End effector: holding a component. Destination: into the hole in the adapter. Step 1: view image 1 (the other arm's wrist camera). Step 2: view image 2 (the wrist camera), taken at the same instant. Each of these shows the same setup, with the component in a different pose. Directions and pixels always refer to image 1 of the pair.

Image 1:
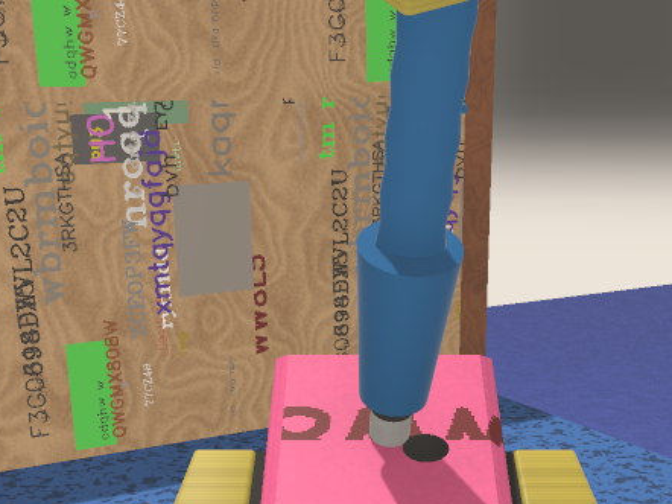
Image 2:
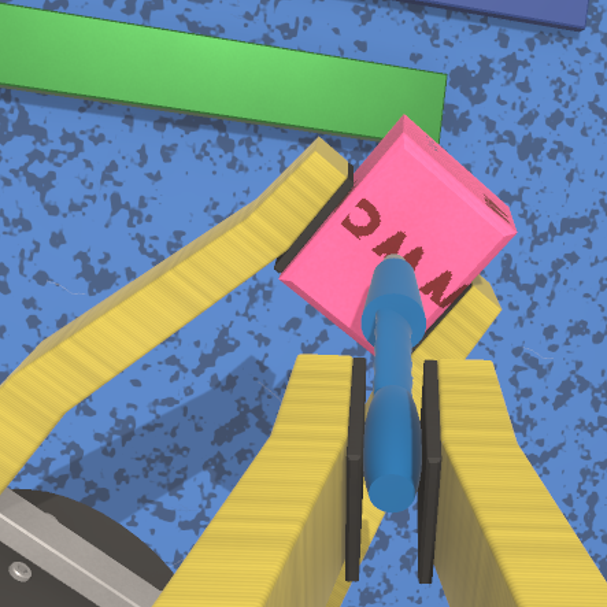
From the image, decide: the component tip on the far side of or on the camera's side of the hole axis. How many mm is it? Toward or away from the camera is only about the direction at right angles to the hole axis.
Far side, 2 mm

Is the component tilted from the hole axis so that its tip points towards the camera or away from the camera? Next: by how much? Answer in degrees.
Away, 4 degrees

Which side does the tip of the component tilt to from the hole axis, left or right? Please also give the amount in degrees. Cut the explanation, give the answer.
Left, 4 degrees

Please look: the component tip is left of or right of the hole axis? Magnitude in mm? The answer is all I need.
Left, 5 mm
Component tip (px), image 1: (389, 434)
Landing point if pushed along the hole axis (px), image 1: (388, 436)
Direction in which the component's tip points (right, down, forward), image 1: [-0.07, 0.69, 0.72]

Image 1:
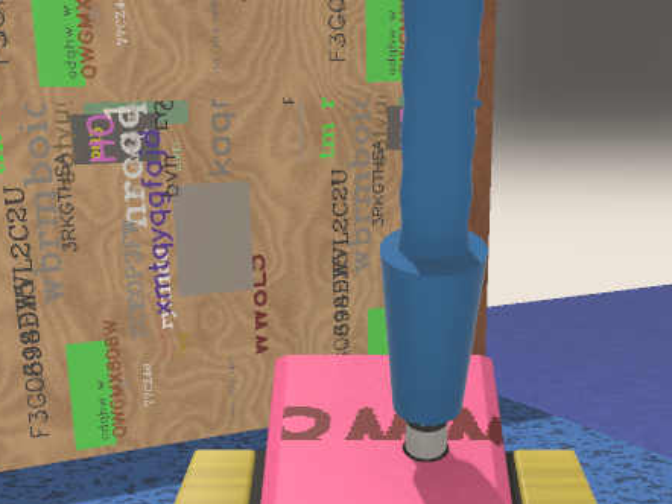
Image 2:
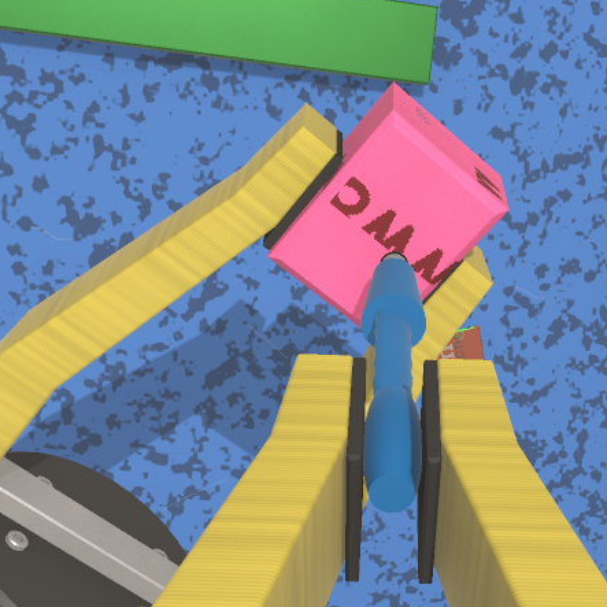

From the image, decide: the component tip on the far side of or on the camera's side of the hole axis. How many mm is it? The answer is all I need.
0 mm

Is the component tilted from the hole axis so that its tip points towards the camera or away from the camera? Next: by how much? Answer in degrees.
0 degrees

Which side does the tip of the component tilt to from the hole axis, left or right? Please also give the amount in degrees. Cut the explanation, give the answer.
0 degrees

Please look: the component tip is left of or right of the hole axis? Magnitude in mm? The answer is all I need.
0 mm
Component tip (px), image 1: (425, 446)
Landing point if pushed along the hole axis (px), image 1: (425, 447)
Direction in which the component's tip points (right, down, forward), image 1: [0.00, 0.74, 0.67]

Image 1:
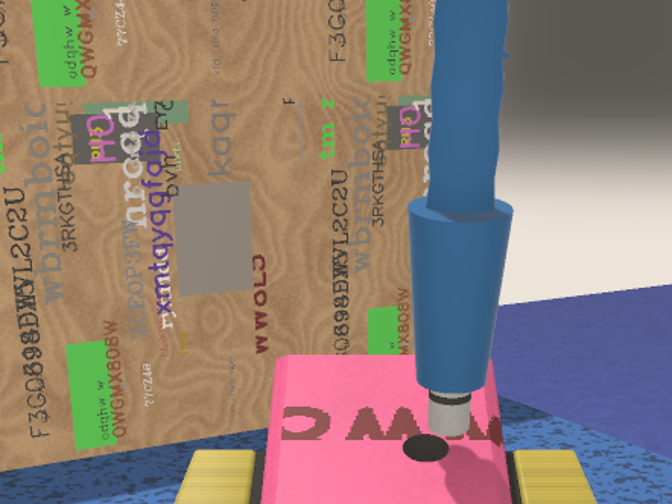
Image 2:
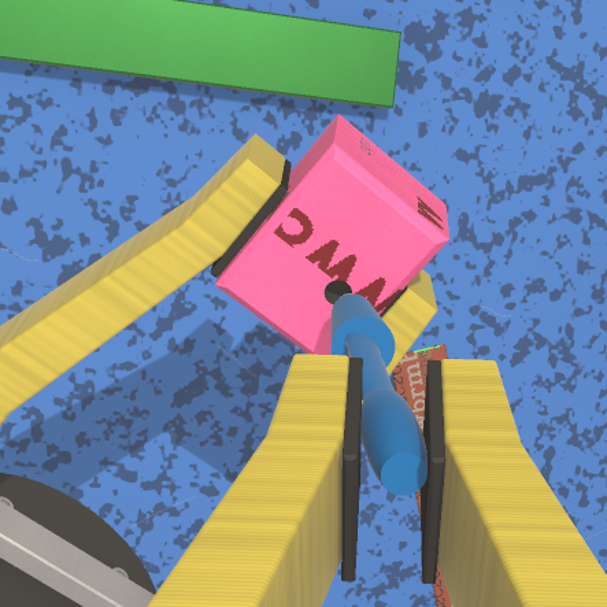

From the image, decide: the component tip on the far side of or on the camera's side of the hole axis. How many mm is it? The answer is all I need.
Far side, 1 mm

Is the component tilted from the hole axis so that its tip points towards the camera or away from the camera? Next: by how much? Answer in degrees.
Towards, 11 degrees

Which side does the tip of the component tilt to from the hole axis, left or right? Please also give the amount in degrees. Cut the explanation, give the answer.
0 degrees

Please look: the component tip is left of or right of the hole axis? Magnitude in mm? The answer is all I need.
Right, 3 mm
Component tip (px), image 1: (448, 427)
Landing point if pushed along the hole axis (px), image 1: (447, 445)
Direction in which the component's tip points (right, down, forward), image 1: [-0.02, 0.86, 0.52]

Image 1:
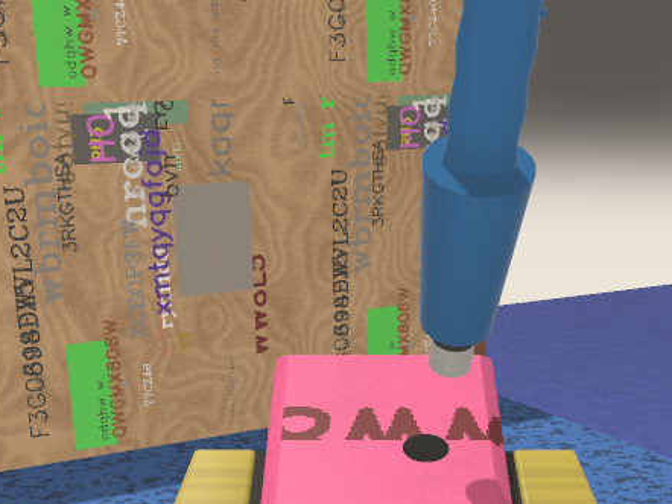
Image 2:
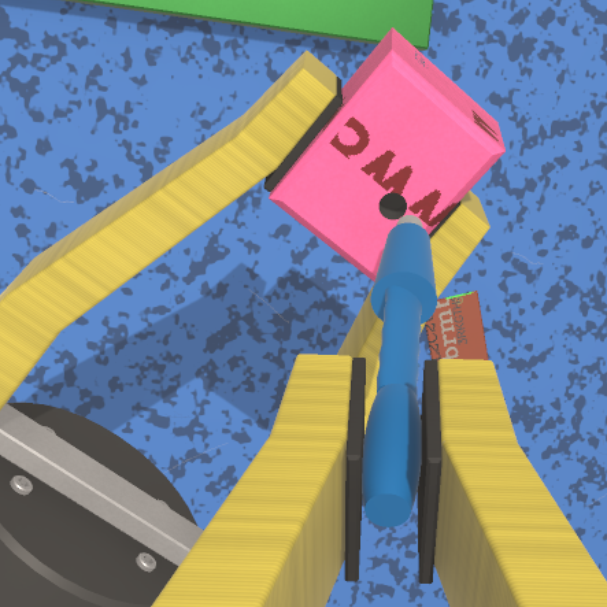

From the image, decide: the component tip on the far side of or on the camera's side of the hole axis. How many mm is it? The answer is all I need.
Far side, 2 mm

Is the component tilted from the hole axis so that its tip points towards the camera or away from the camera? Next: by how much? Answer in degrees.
Away, 8 degrees

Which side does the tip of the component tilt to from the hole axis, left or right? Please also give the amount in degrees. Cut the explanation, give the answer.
Left, 4 degrees

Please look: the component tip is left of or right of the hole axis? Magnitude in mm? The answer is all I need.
Right, 2 mm
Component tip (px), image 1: (449, 364)
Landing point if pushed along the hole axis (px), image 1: (445, 437)
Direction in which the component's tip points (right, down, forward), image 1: [-0.06, 0.64, 0.76]
